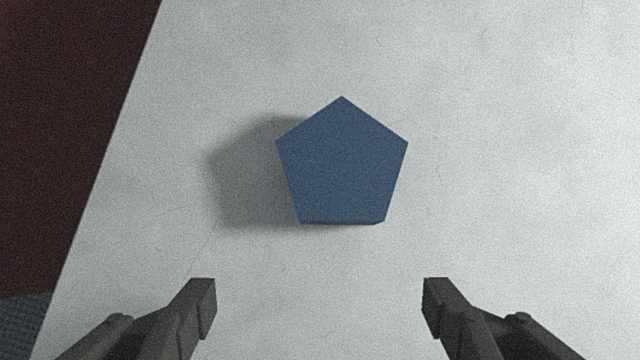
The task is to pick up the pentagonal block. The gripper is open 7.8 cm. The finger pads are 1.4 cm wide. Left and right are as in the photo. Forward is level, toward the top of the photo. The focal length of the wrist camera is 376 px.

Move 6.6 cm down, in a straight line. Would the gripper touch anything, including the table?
No.

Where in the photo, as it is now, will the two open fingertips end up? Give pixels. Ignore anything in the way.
[248, 279] and [389, 279]

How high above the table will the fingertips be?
3.6 cm

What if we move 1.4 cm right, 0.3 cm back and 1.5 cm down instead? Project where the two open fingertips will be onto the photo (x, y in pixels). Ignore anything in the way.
[259, 298] and [446, 297]

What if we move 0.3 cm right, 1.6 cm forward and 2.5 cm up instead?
[208, 254] and [451, 253]

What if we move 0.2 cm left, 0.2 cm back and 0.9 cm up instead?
[203, 302] and [423, 302]
